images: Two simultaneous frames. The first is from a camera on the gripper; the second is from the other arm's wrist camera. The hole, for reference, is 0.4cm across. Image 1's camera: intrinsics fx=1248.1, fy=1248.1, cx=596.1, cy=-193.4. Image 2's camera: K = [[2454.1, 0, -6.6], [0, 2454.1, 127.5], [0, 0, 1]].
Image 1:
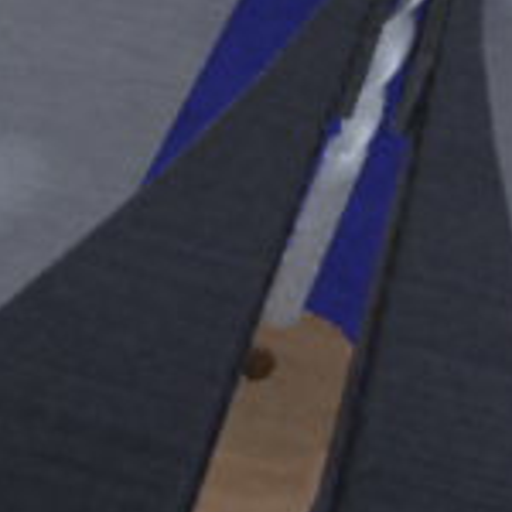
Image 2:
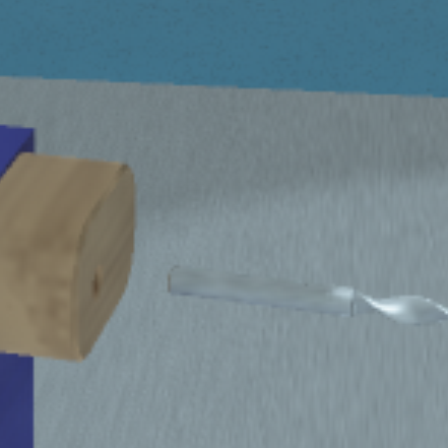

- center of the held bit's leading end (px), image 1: [279, 315]
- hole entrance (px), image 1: [255, 361]
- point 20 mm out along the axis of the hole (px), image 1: [305, 218]
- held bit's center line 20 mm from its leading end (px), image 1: [340, 165]
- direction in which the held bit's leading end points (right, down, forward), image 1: [-0.38, 0.84, 0.38]
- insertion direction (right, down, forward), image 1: [-0.34, 0.86, 0.38]
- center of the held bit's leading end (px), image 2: [170, 279]
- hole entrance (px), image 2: [97, 282]
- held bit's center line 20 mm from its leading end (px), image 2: [335, 300]
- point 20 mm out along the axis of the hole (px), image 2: [260, 302]
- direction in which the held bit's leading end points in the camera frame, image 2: [-0.95, -0.11, 0.30]
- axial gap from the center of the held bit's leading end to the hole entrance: 9.1 mm
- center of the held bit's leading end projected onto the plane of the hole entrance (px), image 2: [96, 270]
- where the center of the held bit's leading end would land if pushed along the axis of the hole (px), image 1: [257, 379]
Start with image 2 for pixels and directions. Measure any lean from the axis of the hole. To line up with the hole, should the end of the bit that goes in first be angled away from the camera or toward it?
toward
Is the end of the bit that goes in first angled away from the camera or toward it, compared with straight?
away
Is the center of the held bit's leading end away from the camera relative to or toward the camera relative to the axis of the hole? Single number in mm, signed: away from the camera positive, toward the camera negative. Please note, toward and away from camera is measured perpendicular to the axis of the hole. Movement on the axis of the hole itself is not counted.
-1.5
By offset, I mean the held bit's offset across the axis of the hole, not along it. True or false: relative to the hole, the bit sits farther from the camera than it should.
False
